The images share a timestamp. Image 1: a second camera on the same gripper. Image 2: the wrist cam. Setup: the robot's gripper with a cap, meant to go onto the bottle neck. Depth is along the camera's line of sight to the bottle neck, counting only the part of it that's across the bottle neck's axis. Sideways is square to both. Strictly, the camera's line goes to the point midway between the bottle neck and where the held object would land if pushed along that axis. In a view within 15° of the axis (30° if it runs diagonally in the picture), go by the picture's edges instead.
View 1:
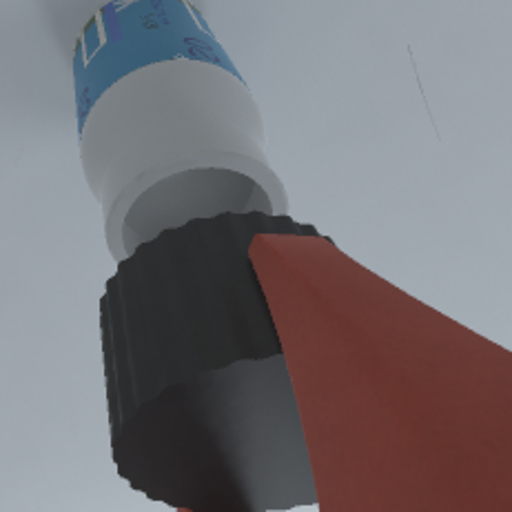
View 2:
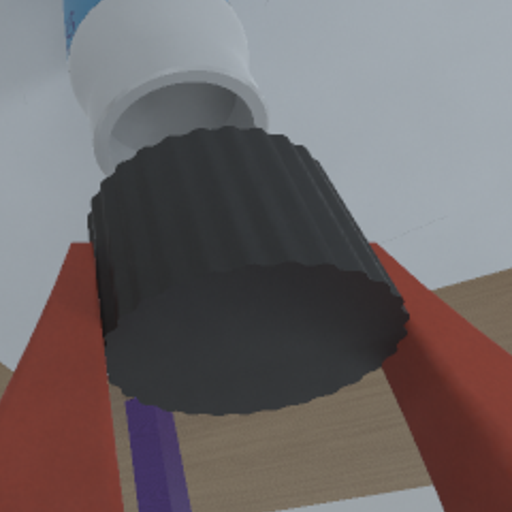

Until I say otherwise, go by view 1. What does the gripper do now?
It's lined up and straight, so push it straight on.
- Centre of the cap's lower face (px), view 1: (220, 306)
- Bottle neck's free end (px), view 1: (196, 229)
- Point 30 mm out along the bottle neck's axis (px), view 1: (228, 331)
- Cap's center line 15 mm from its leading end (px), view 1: (240, 369)
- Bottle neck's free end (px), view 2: (180, 141)
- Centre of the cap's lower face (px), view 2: (203, 216)
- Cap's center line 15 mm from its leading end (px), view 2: (223, 277)
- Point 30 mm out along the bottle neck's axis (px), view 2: (212, 239)
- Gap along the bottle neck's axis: 24 mm
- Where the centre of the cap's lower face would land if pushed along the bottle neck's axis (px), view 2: (179, 142)
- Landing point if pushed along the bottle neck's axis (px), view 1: (195, 228)
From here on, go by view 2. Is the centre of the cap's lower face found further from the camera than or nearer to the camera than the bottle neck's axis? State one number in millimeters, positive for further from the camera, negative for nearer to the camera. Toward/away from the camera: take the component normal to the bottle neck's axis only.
0
